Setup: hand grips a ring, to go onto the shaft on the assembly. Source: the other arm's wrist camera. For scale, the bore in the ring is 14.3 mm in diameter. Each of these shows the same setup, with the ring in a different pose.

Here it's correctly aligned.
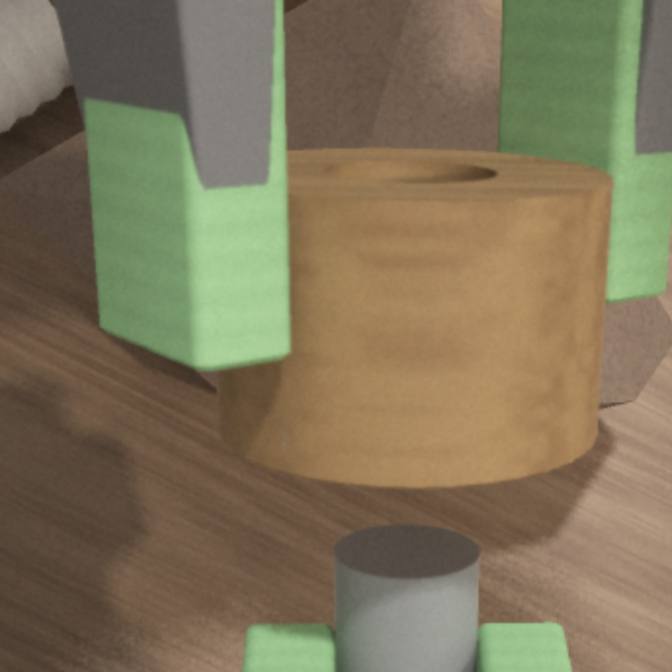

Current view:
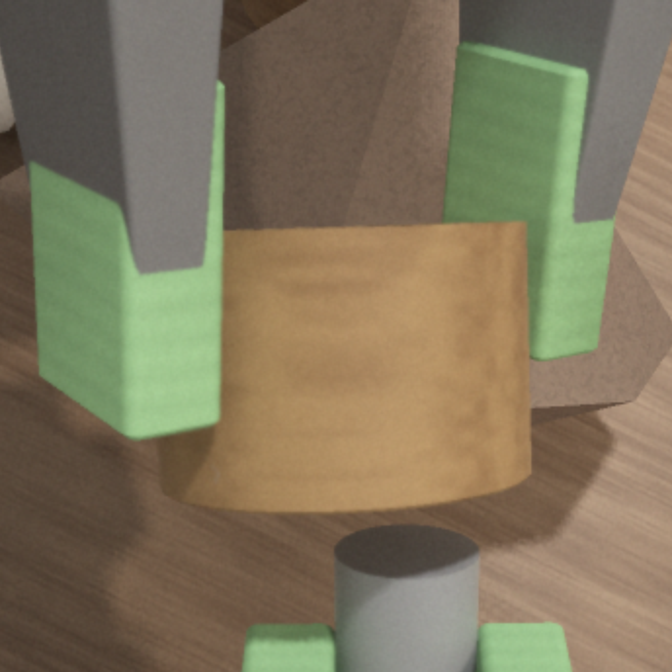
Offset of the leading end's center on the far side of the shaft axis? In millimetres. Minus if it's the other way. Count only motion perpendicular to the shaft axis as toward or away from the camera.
1.1
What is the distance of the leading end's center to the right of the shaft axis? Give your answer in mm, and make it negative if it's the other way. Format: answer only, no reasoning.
-5.4
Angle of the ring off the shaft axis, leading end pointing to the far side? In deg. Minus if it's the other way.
-9

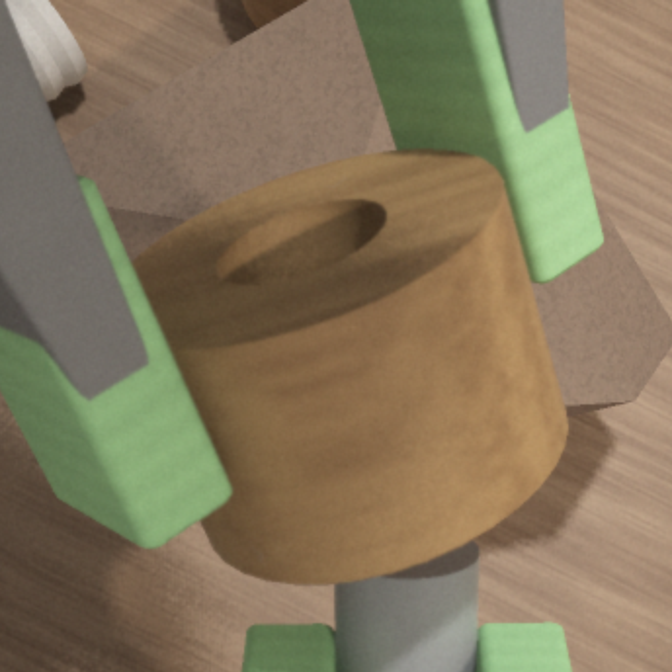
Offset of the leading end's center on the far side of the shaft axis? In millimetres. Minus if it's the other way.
-1.7
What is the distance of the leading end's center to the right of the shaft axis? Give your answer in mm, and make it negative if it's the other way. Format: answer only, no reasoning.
-2.0
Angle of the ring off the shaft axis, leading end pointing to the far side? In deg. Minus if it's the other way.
13

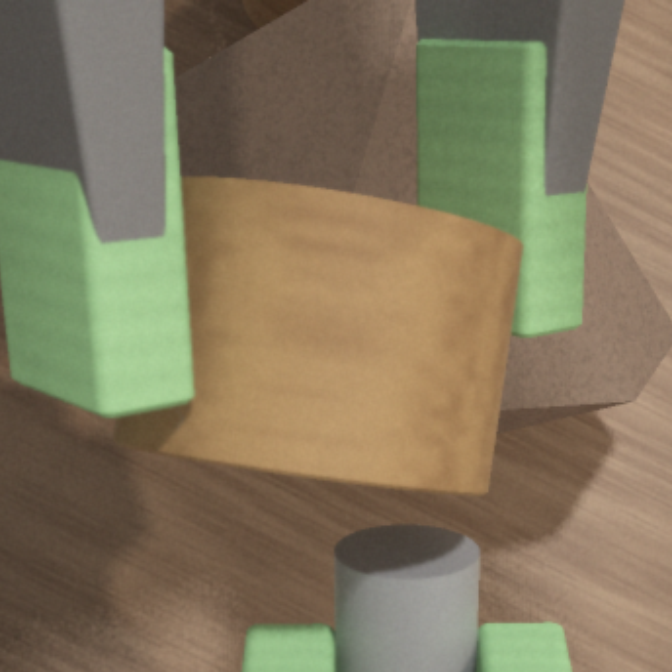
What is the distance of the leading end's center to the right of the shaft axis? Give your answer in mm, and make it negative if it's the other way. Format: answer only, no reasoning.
-9.3
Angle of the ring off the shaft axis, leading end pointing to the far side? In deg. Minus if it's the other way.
-17

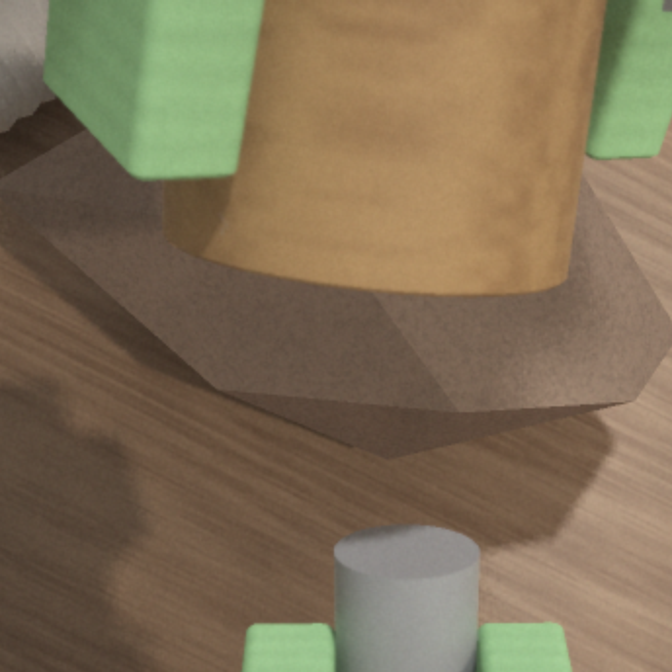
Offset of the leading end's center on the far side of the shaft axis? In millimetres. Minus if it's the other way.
-2.5
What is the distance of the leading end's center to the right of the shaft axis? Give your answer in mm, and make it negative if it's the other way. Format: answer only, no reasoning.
-3.6
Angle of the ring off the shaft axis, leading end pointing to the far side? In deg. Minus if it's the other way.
-1

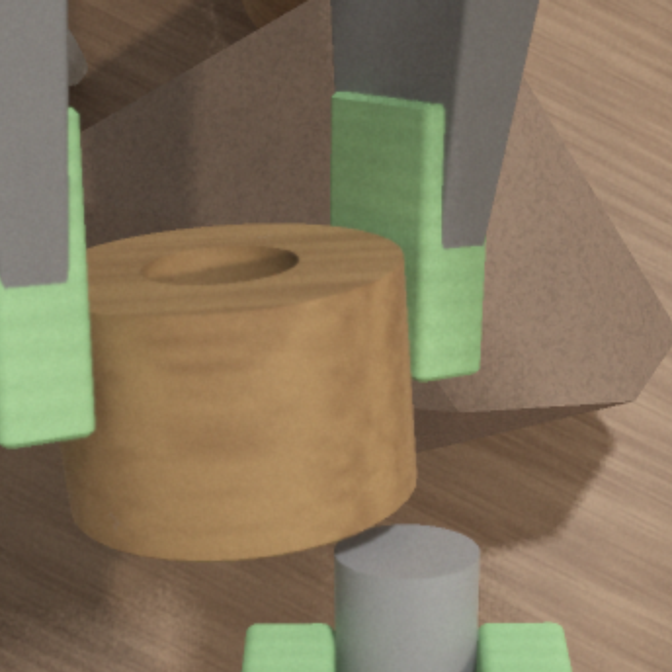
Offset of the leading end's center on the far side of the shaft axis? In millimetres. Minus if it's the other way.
11.2
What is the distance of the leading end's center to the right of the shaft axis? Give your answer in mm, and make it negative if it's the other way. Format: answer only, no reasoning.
-14.9
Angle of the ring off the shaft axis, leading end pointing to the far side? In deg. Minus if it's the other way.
3

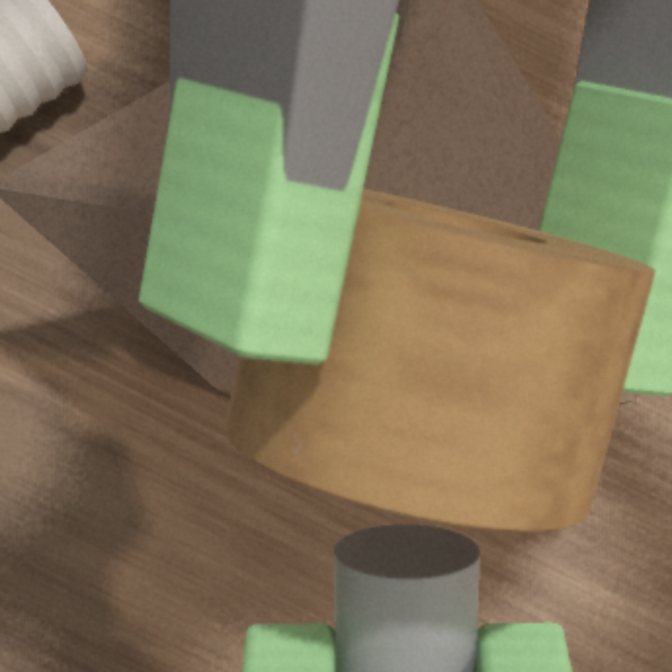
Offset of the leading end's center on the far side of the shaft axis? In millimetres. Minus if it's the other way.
-0.1
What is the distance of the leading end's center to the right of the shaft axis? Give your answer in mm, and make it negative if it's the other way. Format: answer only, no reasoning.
0.1
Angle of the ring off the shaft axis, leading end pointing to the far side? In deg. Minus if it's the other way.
-5

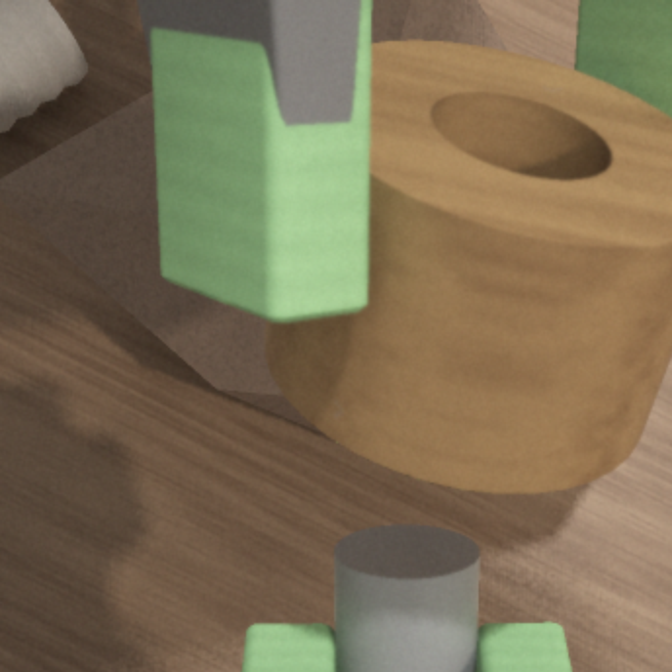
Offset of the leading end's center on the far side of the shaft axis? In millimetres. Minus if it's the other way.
-2.0
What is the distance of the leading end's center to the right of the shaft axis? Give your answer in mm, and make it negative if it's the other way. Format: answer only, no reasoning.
4.1
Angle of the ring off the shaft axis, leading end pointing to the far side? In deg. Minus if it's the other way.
18
